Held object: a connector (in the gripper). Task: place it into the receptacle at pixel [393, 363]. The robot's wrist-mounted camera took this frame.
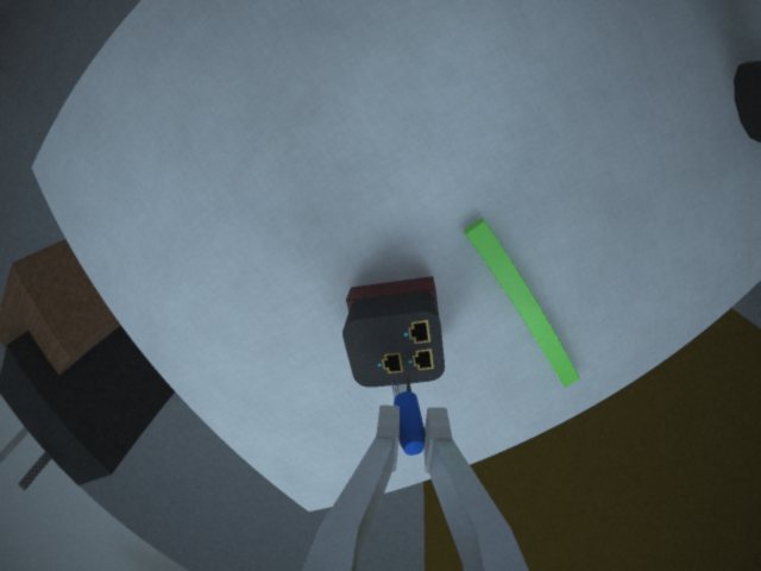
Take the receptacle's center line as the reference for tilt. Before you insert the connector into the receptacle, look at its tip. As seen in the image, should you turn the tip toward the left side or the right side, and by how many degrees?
The right side, 9 degrees
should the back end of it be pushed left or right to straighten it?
left
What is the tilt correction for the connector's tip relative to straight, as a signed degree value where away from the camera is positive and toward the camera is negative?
+6°
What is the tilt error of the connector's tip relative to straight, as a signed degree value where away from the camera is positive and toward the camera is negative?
-6°
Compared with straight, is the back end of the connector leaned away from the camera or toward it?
Away from the camera
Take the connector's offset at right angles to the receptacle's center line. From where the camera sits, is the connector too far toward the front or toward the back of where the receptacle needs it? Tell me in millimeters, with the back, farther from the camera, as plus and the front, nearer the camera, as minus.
+4.6 mm
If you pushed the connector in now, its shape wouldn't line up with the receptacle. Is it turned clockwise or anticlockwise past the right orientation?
It's turned clockwise past it.
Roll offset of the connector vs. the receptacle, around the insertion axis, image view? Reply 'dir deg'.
cw 12
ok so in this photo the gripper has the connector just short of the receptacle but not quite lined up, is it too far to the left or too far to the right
too far to the right
